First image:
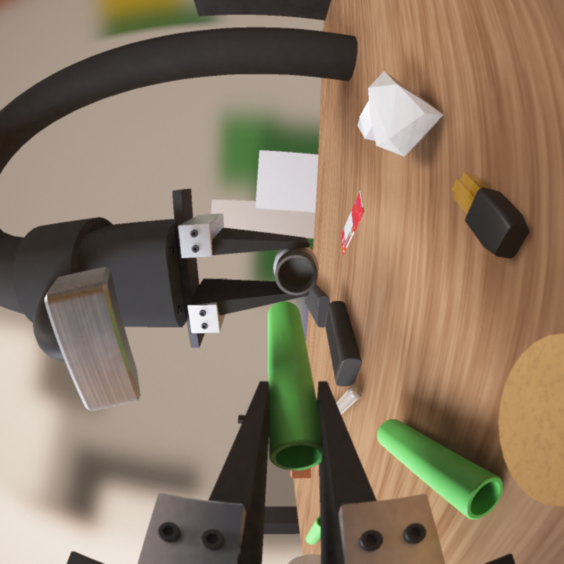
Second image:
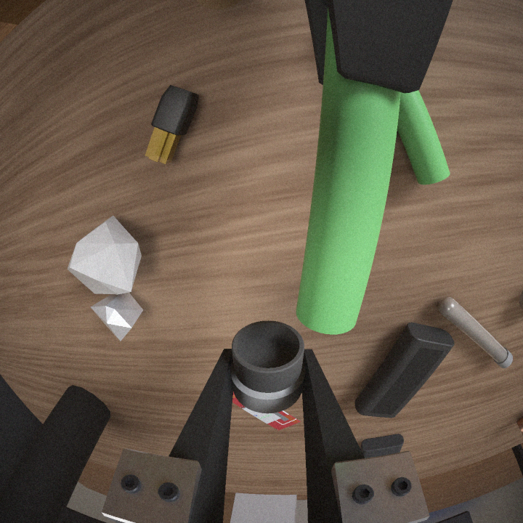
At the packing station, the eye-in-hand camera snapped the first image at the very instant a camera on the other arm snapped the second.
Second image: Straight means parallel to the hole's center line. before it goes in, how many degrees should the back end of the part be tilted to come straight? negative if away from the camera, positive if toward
+5°
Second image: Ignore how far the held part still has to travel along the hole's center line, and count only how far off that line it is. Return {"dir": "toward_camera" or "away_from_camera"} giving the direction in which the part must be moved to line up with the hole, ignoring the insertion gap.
{"dir": "away_from_camera"}
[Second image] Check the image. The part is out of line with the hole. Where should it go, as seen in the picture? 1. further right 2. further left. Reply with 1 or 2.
2
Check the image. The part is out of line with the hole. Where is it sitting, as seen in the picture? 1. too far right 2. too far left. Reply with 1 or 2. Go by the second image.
1
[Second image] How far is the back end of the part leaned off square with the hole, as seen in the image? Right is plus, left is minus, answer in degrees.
4°
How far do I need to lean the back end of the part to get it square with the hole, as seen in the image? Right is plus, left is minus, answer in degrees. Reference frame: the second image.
-4°
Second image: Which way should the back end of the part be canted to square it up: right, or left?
It should be canted left.
